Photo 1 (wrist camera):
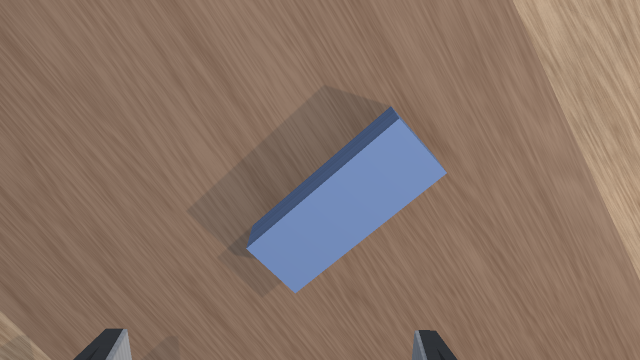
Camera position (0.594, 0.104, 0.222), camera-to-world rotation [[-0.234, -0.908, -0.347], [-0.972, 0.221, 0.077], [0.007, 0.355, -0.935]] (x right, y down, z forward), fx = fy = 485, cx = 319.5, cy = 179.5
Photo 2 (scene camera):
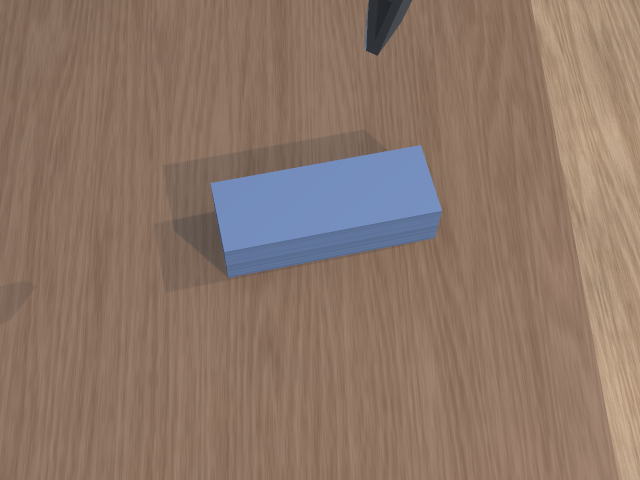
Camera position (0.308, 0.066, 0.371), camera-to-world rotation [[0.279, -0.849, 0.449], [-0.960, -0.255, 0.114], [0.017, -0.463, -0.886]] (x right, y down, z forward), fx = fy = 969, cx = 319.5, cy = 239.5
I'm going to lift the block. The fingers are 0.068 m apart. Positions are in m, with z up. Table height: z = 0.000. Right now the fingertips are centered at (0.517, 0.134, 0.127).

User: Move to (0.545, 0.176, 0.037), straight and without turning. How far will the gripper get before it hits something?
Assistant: All the way

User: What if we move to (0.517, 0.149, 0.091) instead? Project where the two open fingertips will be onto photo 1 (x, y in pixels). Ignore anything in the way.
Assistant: (127, 286) and (344, 288)

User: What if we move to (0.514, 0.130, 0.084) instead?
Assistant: (194, 271) and (402, 272)

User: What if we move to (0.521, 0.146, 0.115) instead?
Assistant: (99, 322) and (357, 324)

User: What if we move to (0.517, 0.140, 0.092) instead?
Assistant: (153, 281) and (371, 282)

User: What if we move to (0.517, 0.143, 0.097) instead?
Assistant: (138, 292) and (364, 293)
